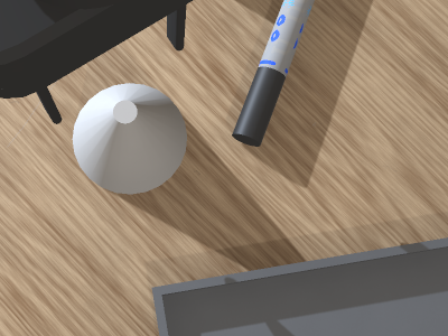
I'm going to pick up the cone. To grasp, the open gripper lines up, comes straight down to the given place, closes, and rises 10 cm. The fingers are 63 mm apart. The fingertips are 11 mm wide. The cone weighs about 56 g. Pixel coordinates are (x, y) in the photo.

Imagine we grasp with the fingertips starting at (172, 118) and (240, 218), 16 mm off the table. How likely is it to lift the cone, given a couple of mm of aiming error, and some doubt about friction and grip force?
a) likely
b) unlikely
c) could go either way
b
